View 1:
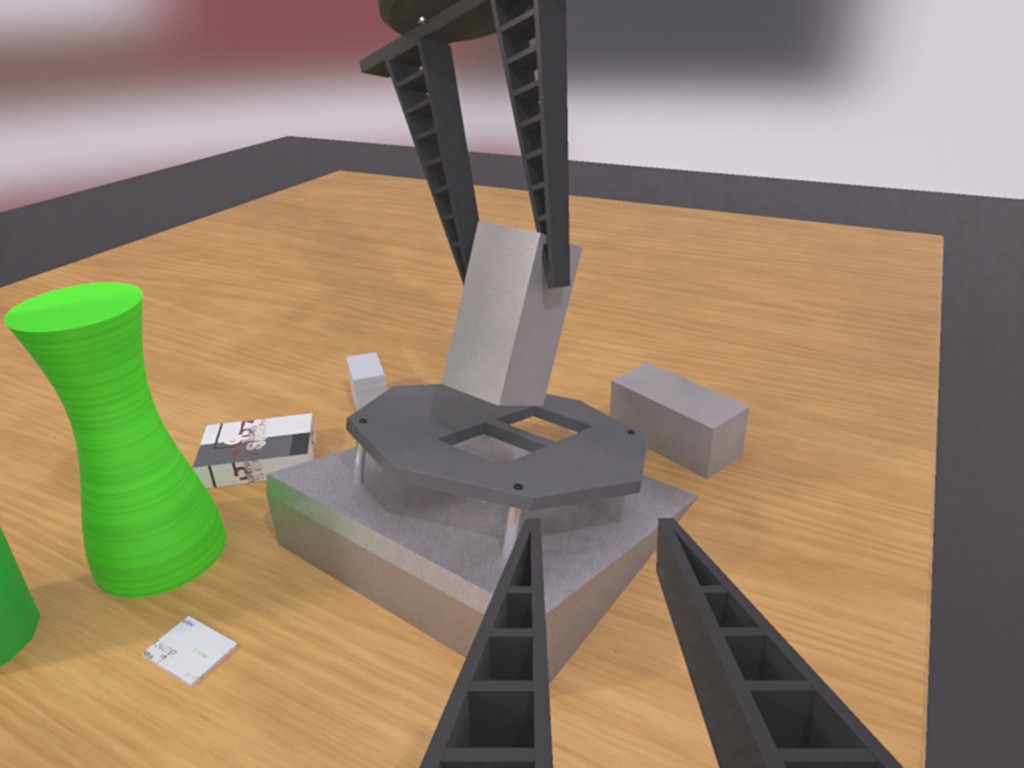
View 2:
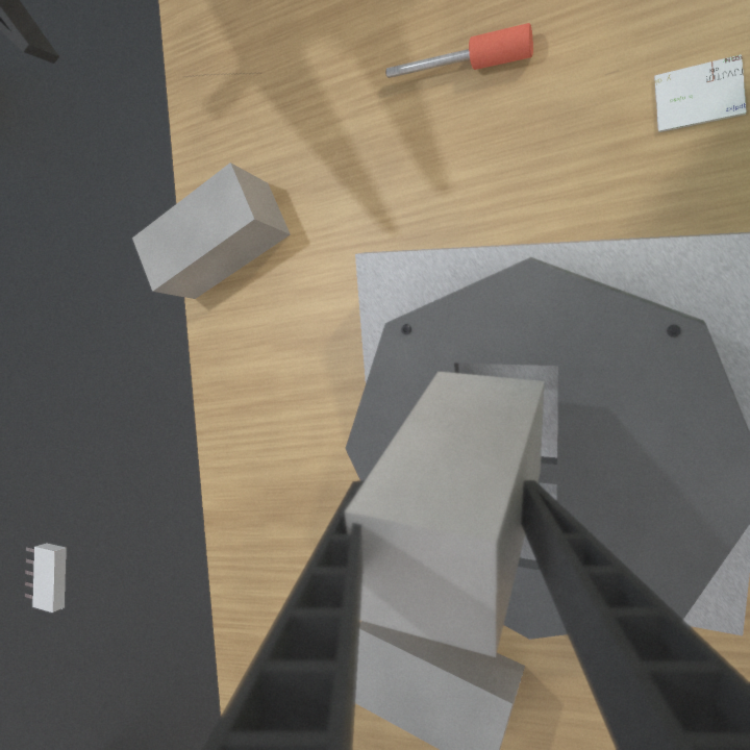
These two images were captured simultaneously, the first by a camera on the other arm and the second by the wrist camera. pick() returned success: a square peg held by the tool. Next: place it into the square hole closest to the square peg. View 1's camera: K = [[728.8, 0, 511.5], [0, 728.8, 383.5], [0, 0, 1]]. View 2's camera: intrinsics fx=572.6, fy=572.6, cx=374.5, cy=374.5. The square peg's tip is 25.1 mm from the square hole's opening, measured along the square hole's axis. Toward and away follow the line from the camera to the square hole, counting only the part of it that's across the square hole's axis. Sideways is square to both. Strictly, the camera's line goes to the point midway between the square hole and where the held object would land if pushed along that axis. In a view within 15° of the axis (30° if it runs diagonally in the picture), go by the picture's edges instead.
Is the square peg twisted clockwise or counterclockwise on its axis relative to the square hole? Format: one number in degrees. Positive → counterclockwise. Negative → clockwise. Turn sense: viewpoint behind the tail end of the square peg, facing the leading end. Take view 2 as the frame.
-3
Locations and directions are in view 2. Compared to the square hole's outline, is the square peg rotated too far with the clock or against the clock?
with
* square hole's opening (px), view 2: [505, 413]
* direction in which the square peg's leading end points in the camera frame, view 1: [-0.23, 0.96, 0.14]
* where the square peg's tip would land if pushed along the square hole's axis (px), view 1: [486, 445]
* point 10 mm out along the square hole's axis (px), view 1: [495, 422]
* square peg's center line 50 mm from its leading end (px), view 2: [449, 517]
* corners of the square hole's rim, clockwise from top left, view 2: [454, 362], [558, 365], [557, 464], [457, 455]
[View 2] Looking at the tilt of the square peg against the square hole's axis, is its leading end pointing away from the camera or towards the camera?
towards
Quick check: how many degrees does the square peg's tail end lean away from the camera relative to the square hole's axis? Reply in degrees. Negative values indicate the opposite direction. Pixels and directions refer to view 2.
+9
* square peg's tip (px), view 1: [492, 394]
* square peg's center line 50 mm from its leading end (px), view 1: [518, 288]
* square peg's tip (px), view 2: [489, 422]
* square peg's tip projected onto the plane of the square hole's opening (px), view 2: [503, 399]
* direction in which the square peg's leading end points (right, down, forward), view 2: [0.37, -0.43, 0.82]
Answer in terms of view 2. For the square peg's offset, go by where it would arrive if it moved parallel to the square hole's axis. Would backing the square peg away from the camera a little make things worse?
No
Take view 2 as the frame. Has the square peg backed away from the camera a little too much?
No
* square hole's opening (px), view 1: [492, 442]
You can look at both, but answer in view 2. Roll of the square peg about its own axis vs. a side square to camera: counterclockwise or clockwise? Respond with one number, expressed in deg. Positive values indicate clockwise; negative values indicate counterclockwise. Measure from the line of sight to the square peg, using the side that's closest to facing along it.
-19
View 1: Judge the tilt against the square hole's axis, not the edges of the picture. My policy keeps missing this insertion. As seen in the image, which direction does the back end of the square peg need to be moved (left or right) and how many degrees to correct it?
Left, 6 degrees
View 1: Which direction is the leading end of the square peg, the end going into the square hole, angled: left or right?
left
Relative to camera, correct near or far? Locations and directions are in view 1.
Far
